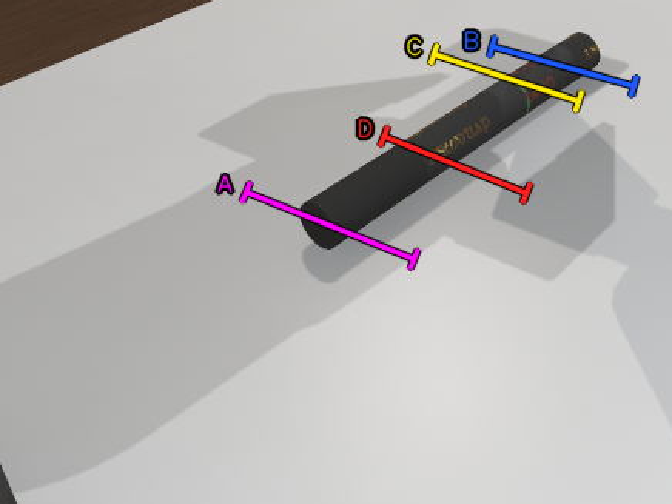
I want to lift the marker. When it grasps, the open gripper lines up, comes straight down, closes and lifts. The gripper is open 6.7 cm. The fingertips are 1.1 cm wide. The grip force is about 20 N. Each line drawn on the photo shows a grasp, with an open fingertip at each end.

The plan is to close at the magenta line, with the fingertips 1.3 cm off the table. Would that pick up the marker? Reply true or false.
false
